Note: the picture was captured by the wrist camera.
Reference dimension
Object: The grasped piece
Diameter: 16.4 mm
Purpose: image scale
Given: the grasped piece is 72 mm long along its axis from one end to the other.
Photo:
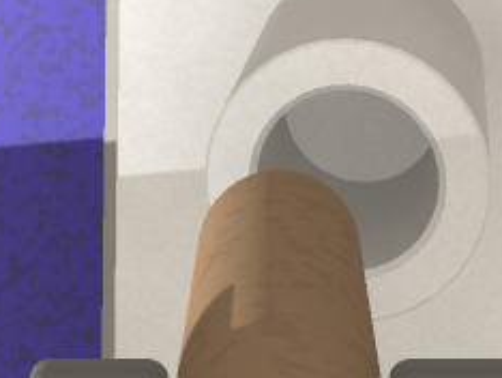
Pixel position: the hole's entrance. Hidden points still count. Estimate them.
[347, 182]
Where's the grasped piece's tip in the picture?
[278, 251]
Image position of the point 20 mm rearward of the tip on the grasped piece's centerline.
[278, 313]
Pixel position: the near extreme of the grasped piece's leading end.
[297, 172]
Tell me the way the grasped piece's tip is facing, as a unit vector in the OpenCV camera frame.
[0.00, 0.00, 1.00]
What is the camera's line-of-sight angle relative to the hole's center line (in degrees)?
17°
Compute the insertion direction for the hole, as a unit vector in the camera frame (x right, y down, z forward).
[0.09, -0.05, 0.99]
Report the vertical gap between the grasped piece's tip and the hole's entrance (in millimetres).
8.1 mm
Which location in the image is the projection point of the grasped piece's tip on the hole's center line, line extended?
[342, 205]
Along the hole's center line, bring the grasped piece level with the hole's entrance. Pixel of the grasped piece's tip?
[286, 226]
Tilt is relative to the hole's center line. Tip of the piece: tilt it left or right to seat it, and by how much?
Right by 5°
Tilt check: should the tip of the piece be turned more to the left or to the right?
right
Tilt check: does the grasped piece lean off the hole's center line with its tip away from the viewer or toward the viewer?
away
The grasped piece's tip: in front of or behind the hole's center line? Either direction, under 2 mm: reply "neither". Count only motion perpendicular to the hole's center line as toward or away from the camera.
behind
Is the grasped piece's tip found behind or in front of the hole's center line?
behind
